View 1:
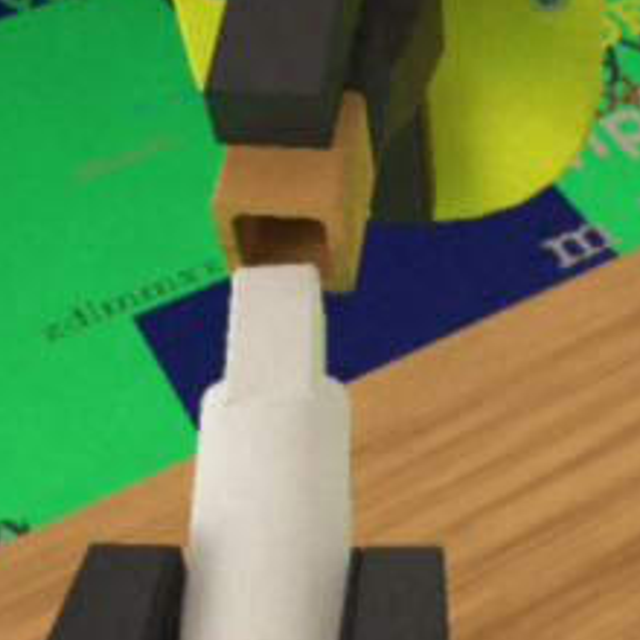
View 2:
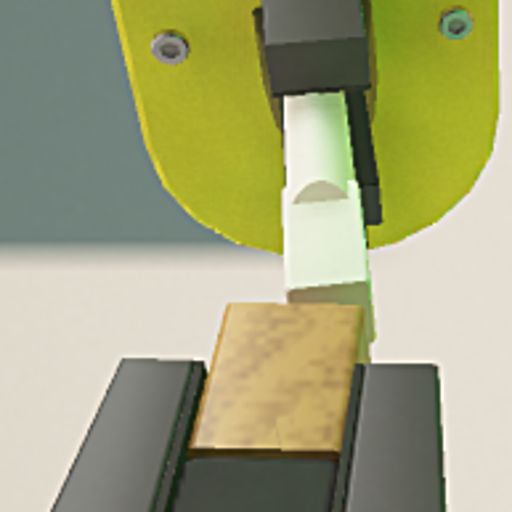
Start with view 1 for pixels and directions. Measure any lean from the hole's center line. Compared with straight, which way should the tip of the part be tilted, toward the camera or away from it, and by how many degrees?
Toward the camera, 14°

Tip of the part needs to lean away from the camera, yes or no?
No

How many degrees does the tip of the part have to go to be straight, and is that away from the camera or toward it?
14°, toward the camera

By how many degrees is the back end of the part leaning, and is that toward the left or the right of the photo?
7°, toward the right.

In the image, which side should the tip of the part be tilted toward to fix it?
Right

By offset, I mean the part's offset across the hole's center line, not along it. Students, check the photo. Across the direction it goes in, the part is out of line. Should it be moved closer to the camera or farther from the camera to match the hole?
Closer

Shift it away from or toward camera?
Toward

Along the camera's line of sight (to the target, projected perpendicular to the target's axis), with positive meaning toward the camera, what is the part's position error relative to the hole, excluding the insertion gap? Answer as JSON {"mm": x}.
{"mm": -1.7}
